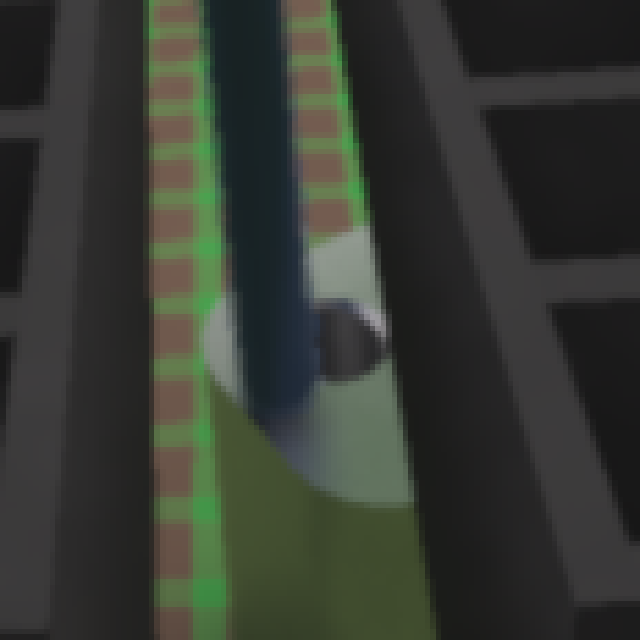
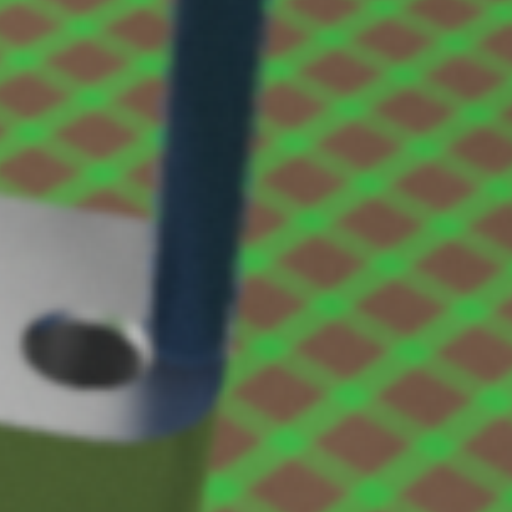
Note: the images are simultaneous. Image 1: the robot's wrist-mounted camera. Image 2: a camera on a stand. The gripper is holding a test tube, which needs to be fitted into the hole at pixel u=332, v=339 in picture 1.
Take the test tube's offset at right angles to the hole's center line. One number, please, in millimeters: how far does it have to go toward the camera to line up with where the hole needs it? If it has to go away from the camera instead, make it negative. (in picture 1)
-8 mm
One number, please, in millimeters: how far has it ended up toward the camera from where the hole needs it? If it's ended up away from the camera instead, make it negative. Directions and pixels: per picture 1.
+8 mm
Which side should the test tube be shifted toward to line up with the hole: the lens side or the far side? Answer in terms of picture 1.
the far side
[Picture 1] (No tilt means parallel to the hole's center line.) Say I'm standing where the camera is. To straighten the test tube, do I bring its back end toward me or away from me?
Toward
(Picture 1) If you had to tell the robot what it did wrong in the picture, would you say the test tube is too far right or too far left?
I'd say it's too far left.
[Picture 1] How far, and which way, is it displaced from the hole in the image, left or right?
6 mm left
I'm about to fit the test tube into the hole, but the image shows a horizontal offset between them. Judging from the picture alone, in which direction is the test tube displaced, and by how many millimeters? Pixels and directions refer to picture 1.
Left, 6 mm.
